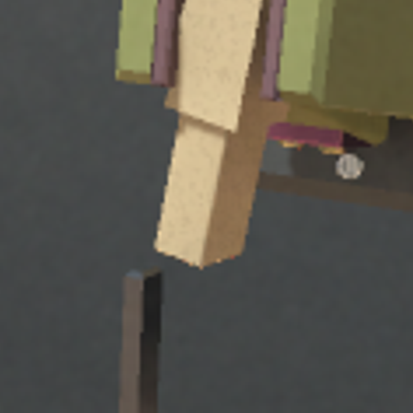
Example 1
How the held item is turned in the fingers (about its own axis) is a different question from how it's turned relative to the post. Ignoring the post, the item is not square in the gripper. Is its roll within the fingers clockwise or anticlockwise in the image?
Clockwise

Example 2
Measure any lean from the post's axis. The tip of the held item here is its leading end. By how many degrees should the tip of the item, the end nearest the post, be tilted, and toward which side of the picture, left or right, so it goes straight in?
7.8° to the right

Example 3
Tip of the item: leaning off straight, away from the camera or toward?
Away

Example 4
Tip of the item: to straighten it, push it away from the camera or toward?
Toward

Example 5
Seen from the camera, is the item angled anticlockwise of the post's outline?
No

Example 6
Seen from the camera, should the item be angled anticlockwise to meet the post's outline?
Yes

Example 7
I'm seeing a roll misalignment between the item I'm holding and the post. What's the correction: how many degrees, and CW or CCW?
7.6° CCW

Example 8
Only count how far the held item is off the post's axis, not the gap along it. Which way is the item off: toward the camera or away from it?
Away from the camera, 7.4 mm.

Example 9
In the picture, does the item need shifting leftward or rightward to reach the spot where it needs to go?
It needs shifting leftward.

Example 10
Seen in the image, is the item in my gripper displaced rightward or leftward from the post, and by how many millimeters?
Rightward, 7.1 mm
